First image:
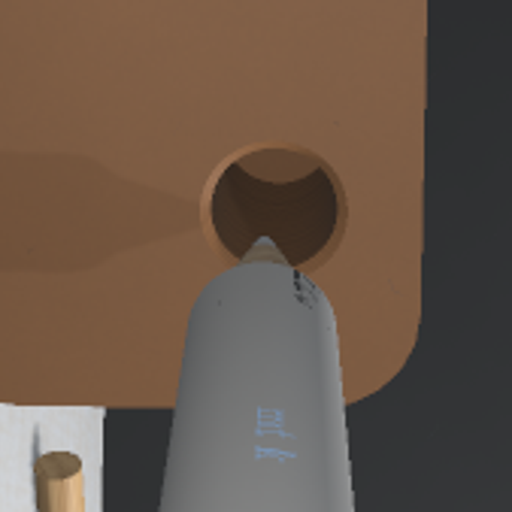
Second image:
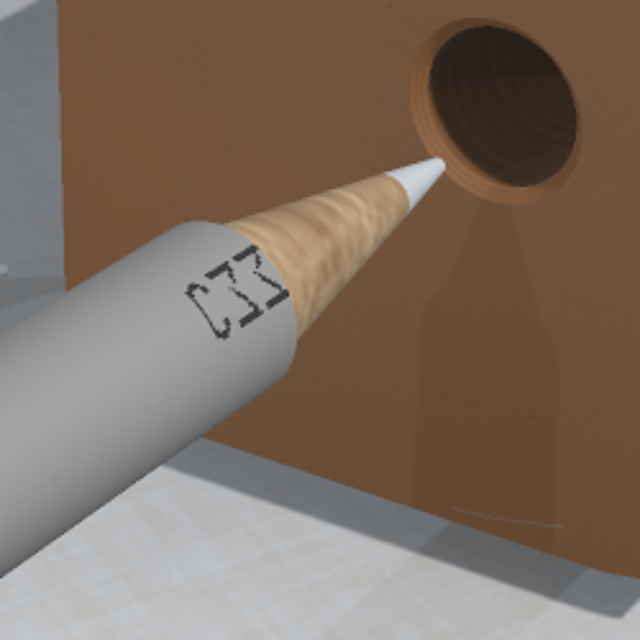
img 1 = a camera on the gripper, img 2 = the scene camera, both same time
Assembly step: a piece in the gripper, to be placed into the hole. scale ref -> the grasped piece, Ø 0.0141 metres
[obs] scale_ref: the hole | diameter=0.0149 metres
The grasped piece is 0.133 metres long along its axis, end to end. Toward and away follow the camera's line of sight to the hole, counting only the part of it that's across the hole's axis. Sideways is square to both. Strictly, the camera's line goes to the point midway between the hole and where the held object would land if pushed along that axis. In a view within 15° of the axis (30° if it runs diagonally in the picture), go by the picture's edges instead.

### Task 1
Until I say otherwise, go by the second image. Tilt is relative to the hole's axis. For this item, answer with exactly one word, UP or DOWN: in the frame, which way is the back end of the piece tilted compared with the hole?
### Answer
UP
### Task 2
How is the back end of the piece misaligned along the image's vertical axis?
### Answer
Tilted up
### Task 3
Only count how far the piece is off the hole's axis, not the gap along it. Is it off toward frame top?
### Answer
No
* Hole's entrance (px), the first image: [273, 212]
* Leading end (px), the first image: [264, 241]
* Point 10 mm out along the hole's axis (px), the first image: [272, 238]
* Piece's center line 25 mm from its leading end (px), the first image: [262, 315]
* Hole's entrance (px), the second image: [494, 112]
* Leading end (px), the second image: [438, 165]
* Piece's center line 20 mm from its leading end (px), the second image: [299, 256]
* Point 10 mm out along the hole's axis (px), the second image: [434, 155]
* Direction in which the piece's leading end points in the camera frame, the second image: [0.47, -0.29, 0.83]
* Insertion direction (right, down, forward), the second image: [0.45, -0.31, 0.84]
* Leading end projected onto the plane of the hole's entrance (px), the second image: [498, 122]
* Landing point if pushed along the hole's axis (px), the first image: [266, 215]
